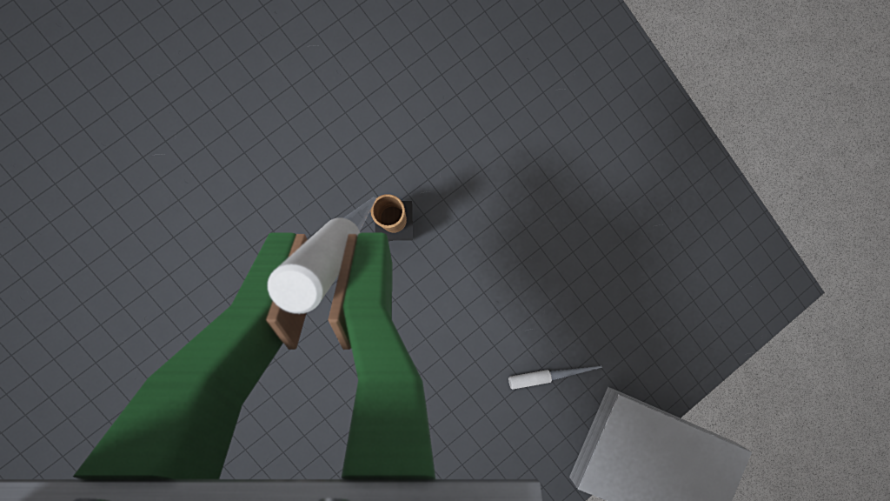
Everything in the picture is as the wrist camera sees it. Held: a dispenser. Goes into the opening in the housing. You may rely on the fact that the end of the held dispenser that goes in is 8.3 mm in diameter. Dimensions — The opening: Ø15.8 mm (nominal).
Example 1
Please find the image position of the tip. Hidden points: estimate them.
(374,198)
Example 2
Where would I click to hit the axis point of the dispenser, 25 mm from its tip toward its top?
(361,213)
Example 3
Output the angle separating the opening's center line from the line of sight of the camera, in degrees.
7
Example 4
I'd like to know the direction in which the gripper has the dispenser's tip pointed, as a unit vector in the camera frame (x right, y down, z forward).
[0.00, -0.35, 0.94]
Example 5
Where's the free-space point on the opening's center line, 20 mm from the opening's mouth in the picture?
(385,207)
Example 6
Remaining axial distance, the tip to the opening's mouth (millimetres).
Hard to tell when looking along the axis: roughly 26 to 48 mm. A look from the side would help.
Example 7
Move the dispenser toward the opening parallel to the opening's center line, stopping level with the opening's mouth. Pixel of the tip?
(381,208)
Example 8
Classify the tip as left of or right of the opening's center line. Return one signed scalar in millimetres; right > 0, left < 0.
-3.3
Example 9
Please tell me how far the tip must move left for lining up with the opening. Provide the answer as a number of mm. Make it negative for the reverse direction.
-3.3
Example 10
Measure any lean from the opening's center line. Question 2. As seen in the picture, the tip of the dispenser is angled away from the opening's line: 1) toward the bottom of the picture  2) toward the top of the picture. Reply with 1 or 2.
2
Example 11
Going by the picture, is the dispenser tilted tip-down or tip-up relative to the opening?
tip-up
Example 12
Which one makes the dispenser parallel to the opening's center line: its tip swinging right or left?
left
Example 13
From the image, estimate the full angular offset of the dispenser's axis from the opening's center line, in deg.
21
